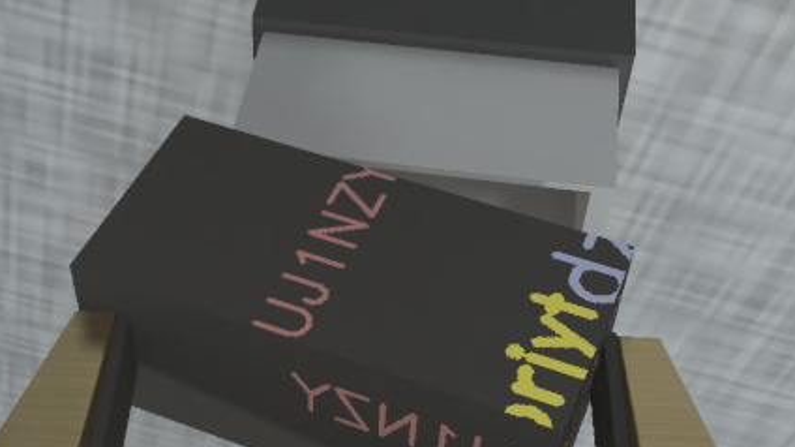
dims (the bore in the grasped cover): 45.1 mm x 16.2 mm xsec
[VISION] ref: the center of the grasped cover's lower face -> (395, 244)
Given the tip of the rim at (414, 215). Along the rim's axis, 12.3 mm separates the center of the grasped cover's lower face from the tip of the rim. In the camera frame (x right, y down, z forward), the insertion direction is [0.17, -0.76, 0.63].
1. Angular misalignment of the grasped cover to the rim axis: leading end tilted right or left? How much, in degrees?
Right, 14 degrees
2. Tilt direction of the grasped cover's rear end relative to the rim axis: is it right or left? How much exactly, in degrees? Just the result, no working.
Left, 14 degrees
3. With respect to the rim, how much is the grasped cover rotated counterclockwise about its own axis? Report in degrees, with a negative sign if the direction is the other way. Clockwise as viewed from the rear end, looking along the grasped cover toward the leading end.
0
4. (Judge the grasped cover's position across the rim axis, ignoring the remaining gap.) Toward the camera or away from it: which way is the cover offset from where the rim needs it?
Toward
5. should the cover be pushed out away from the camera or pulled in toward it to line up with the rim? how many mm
pushed out away from the camera, 7.2 mm
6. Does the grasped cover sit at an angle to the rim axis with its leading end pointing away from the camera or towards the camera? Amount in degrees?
Towards, 1 degree
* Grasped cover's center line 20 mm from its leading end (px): (321, 378)
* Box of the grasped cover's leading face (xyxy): [185, 112, 636, 373]
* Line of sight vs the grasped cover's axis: 48 degrees
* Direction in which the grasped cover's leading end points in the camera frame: [0.40, -0.71, 0.58]
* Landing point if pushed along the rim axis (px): (409, 167)
